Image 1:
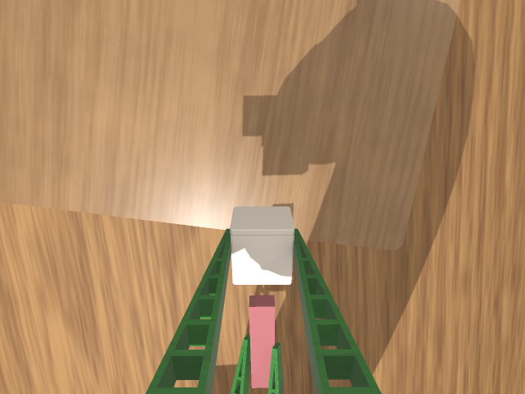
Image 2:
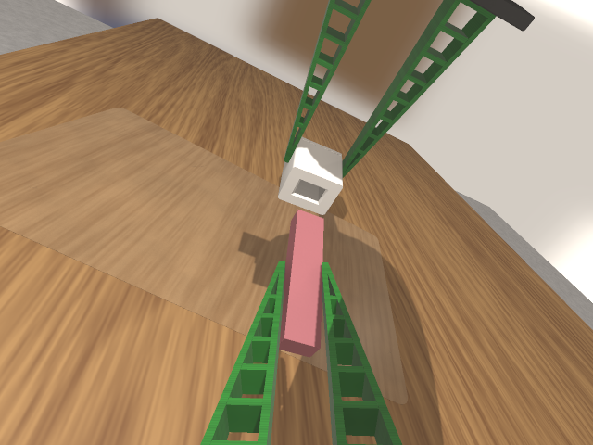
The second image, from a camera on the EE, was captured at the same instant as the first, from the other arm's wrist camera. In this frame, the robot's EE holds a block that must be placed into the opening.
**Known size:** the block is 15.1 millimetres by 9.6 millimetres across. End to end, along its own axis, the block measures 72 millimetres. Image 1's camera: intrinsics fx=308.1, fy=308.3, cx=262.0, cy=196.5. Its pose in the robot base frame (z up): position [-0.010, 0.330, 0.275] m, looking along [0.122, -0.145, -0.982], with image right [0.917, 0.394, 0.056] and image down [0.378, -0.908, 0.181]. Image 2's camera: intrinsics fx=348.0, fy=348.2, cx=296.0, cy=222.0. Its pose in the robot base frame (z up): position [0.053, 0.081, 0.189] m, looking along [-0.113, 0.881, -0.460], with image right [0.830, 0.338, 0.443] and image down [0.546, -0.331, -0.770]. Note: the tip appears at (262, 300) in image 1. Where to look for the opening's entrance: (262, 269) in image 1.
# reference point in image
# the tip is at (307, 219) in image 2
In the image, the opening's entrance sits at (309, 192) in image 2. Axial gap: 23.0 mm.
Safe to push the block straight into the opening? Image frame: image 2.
Yes. It's lined up and straight, so push it straight in.
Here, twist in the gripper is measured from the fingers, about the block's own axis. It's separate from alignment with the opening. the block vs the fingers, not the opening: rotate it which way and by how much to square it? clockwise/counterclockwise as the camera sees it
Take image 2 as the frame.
counterclockwise, 23°
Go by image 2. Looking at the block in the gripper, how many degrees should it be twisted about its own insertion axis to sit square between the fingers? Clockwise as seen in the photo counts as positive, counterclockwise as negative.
-23°
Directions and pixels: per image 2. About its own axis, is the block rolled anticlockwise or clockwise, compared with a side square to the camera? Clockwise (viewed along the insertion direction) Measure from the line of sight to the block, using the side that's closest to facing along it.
clockwise
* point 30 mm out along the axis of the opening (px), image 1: (261, 309)
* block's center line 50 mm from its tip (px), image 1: (262, 359)
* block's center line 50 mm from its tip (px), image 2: (301, 299)
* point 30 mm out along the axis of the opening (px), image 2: (306, 228)
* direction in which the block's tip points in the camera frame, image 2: [0.07, -0.70, 0.71]
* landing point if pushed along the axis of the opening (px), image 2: (309, 192)
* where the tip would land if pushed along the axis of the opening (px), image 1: (262, 269)
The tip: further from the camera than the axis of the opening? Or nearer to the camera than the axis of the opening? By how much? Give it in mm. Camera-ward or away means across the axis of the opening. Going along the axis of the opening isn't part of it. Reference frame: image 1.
0.0 mm
